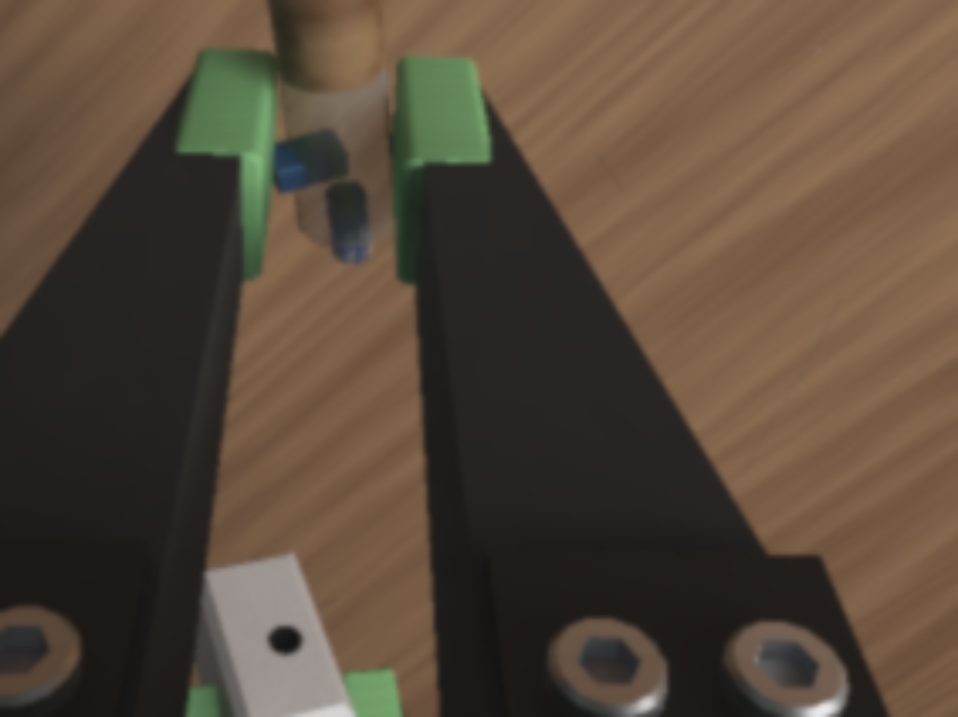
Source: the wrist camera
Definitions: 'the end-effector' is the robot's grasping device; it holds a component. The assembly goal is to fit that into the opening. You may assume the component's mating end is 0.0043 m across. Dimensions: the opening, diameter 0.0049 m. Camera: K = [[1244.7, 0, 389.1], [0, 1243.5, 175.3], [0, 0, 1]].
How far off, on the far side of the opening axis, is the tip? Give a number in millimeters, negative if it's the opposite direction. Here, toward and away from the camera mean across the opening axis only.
-1
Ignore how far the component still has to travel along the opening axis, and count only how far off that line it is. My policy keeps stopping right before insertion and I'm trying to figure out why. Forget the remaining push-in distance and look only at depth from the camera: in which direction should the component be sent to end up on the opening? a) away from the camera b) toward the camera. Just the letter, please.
a
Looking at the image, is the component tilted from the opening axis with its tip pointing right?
yes
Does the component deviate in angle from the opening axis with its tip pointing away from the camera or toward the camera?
away
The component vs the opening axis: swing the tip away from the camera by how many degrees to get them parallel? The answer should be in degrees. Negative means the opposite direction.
-5.8
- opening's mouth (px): [285, 639]
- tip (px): [352, 251]
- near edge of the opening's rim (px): [282, 655]
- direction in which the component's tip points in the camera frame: [0.06, 0.79, 0.61]
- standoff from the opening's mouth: 69 mm
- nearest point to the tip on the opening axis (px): [352, 244]
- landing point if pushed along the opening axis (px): [284, 648]
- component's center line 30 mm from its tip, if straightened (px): [394, 2]
